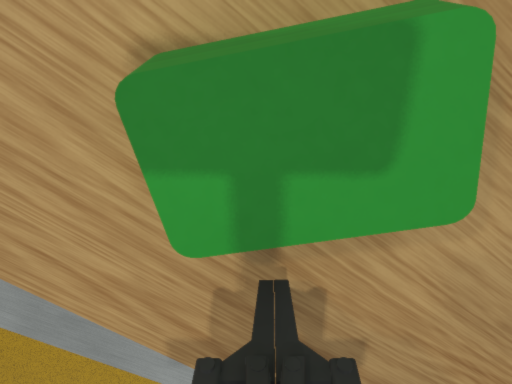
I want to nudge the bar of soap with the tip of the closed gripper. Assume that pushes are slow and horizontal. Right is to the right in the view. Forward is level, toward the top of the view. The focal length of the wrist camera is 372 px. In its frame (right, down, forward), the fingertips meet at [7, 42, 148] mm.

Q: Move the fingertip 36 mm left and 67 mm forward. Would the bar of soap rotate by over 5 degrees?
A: Yes.

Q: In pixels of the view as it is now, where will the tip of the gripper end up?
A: [161, 139]

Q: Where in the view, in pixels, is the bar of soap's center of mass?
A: [302, 137]

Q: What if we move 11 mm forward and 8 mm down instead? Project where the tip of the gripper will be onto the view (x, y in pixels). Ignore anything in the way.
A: [274, 263]
